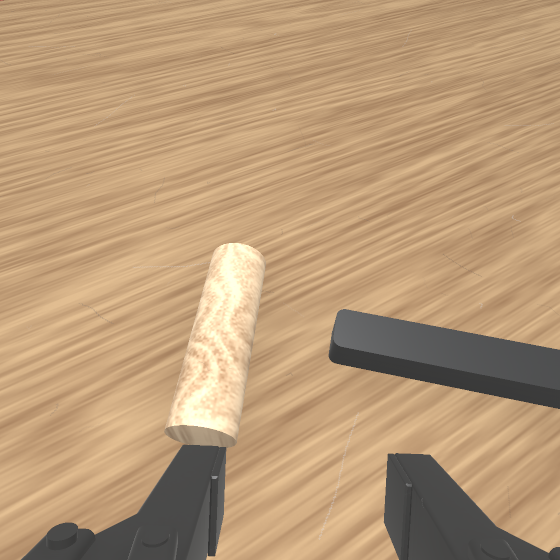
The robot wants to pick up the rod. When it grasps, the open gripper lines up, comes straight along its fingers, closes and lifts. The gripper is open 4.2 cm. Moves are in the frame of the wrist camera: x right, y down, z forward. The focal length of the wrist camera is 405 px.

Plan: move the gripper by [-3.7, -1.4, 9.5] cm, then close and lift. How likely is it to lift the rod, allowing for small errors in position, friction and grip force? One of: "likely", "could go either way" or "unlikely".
likely

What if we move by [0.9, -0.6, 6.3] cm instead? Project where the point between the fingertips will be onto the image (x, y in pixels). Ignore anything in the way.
[317, 393]

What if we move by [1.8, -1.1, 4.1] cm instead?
[348, 396]

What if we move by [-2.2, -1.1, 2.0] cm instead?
[229, 417]

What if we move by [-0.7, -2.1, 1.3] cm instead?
[280, 389]

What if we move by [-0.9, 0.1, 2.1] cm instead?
[272, 452]
